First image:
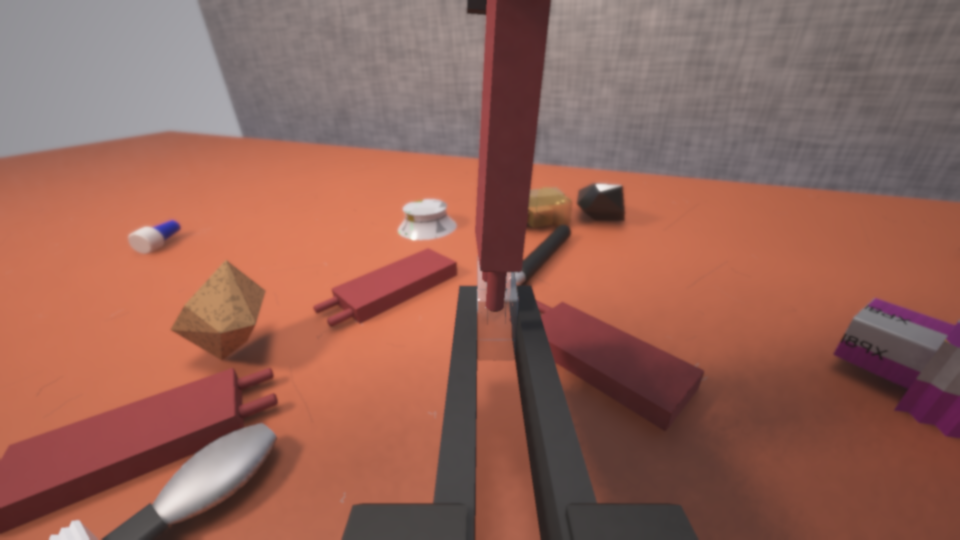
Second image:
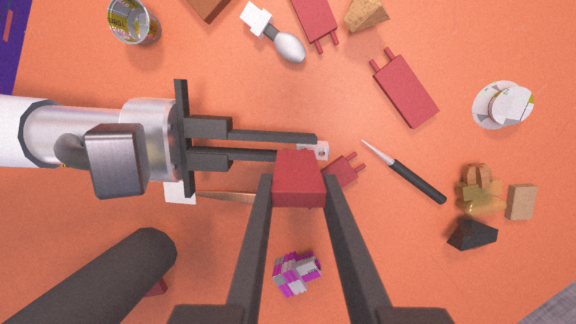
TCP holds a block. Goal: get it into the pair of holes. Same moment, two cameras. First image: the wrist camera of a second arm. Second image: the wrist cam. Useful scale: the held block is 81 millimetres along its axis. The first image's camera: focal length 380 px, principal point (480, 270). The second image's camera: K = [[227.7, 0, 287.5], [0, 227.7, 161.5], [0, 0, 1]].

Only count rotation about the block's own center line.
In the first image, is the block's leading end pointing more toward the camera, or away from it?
Away
